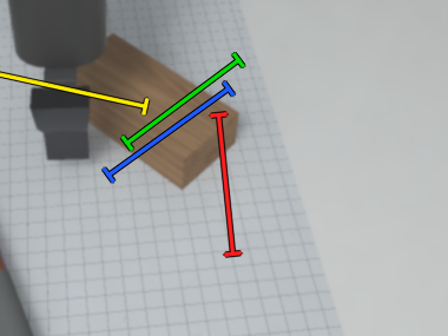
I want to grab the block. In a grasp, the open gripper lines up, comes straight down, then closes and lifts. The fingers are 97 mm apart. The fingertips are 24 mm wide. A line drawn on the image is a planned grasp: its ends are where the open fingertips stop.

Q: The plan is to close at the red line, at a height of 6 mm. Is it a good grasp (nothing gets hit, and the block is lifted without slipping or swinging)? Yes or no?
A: No
